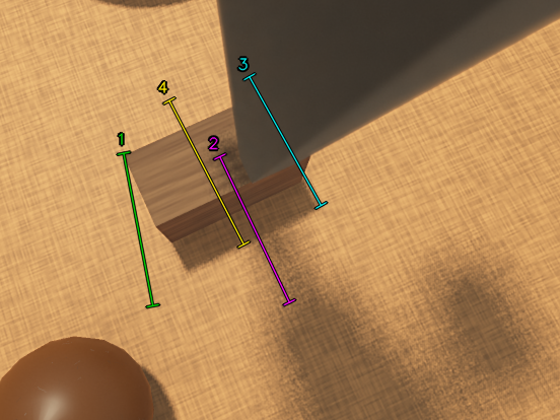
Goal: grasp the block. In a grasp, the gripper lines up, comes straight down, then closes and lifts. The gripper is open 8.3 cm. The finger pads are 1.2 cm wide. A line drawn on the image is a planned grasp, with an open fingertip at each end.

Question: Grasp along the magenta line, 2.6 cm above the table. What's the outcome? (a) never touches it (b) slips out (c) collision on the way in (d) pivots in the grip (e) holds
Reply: c
